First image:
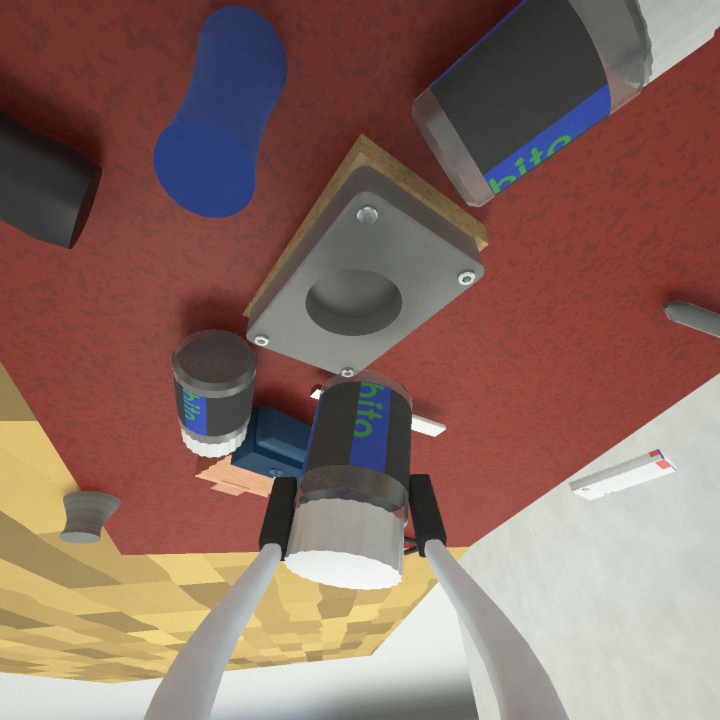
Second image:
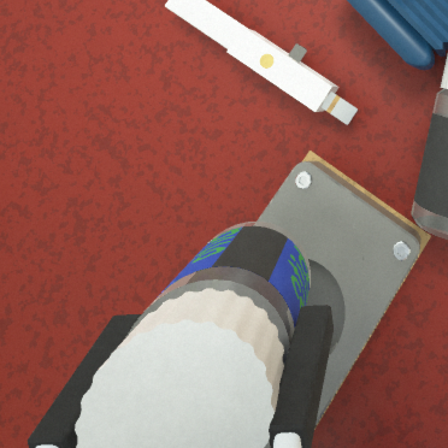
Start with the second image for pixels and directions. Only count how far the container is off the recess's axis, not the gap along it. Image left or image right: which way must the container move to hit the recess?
Image right
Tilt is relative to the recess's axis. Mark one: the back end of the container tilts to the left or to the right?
right
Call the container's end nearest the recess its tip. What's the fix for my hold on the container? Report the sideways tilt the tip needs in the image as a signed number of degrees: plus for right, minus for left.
9°
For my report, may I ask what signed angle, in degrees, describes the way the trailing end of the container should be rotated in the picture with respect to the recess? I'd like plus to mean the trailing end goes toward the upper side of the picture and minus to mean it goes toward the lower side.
+7°
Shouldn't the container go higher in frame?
No
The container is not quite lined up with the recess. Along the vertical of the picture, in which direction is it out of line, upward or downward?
Upward
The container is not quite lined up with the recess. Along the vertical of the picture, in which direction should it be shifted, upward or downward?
Downward
